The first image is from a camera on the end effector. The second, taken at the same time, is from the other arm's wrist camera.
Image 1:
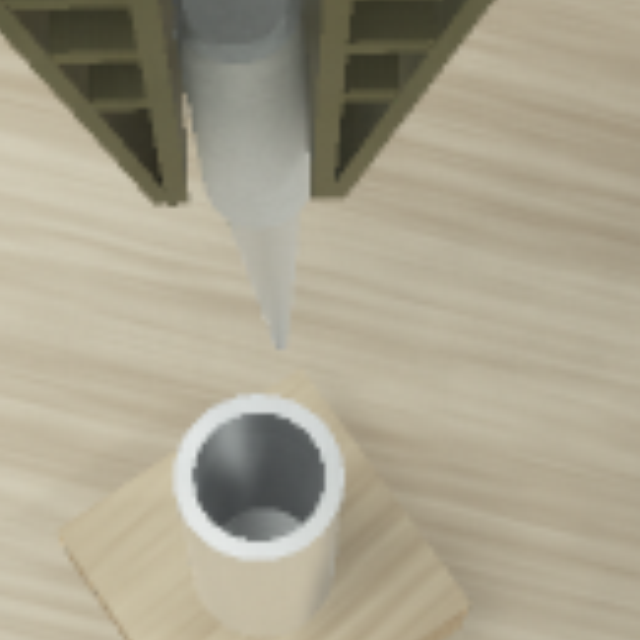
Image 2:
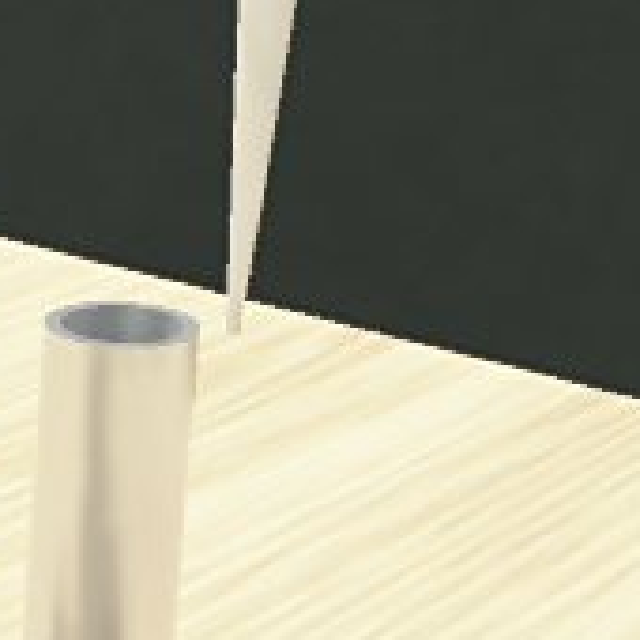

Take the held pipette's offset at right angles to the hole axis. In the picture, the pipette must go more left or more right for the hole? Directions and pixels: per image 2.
More left
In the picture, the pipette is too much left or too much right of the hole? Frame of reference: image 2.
Too much right
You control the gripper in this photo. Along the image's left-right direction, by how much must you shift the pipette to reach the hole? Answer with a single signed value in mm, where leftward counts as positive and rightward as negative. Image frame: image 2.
+12.5 mm
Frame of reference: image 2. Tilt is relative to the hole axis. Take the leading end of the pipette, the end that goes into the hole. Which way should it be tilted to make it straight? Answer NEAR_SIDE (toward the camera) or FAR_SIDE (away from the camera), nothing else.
FAR_SIDE
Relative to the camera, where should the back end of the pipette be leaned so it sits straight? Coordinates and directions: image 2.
Toward the camera
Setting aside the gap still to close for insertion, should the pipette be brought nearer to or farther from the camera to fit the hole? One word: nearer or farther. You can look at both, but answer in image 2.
farther
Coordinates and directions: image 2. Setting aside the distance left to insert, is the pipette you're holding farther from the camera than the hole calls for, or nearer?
Nearer
